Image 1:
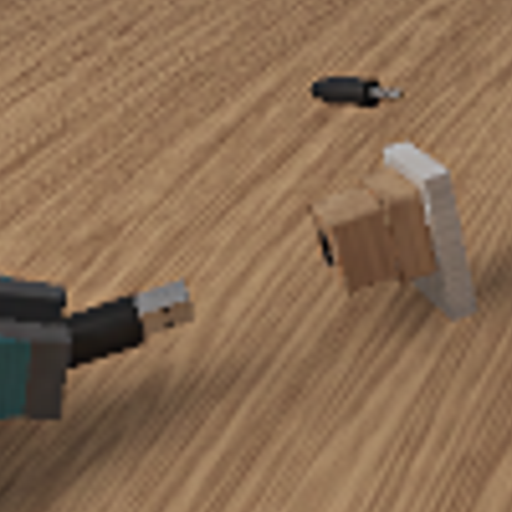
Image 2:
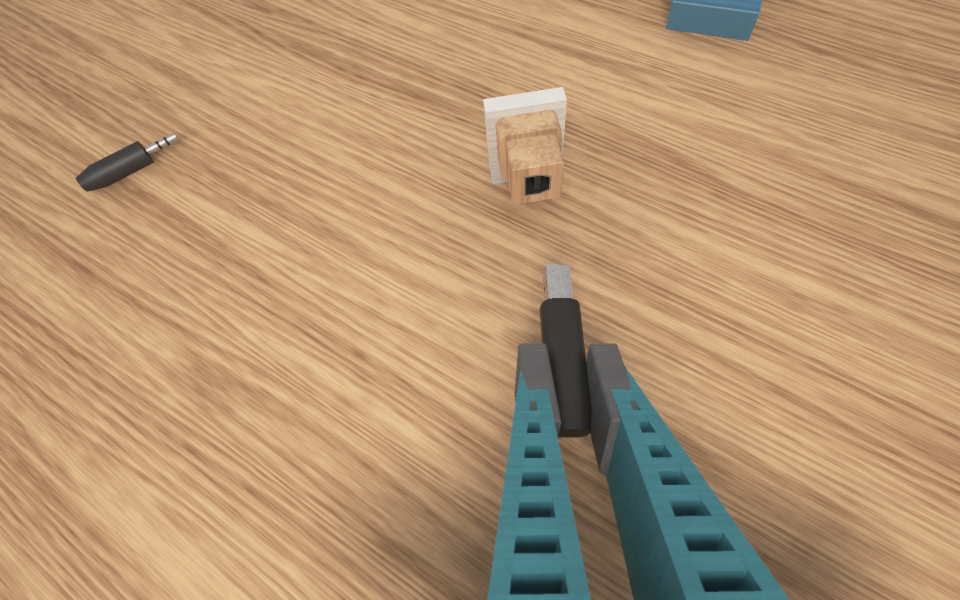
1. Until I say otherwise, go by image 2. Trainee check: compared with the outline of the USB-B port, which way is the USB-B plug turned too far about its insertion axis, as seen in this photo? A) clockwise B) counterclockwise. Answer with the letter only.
A
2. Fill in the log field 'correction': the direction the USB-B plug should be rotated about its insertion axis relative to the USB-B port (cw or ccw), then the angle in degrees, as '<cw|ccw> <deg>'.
ccw 6
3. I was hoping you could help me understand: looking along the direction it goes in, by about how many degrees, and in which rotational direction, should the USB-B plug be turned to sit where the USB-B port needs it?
6° counterclockwise
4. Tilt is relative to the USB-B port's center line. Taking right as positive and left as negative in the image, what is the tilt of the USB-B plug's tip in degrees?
7°
